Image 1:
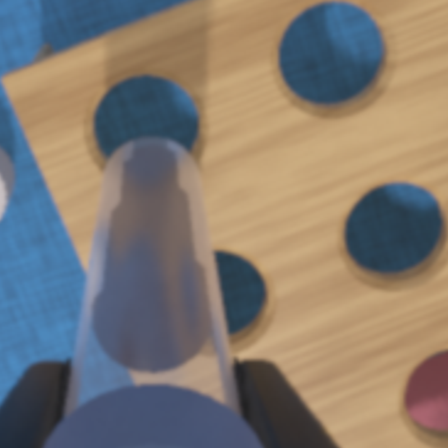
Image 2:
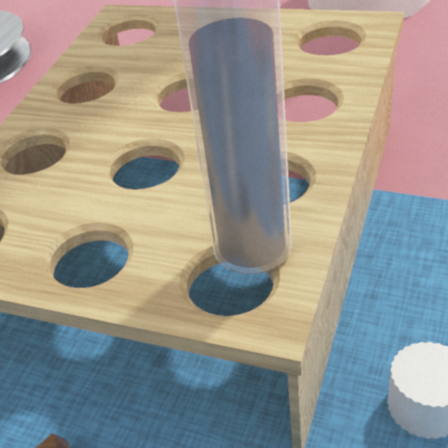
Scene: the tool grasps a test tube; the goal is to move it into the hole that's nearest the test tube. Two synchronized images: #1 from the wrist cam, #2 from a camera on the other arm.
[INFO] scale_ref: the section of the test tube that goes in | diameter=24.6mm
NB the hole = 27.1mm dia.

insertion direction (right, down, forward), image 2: [0.15, 0.71, 0.68]
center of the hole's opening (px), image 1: [146, 129]

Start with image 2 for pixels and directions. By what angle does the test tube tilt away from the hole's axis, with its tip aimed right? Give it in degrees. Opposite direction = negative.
0.0

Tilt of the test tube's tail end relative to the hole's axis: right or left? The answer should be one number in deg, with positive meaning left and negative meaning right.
0.0
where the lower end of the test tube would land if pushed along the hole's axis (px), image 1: [151, 181]
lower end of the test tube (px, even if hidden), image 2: [252, 247]

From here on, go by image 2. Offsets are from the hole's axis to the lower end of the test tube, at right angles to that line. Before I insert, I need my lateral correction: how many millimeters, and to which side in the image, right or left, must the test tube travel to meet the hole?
8.3 mm, left

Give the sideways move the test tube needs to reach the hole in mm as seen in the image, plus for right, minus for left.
-8.3 mm
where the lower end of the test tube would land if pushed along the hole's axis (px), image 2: [252, 250]
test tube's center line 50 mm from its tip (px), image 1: [151, 264]
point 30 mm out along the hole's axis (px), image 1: [145, 166]
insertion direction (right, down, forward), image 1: [-0.01, -0.21, 0.98]
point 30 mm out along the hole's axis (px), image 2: [218, 204]
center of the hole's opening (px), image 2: [229, 278]
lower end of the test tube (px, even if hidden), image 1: [151, 183]

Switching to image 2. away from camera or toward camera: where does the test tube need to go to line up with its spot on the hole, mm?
toward camera, 10.7 mm

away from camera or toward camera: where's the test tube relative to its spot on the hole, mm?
away from camera, 10.7 mm
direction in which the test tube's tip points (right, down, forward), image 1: [-0.01, -0.21, 0.98]
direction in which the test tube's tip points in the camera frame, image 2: [0.15, 0.71, 0.68]
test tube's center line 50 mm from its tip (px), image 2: [238, 115]
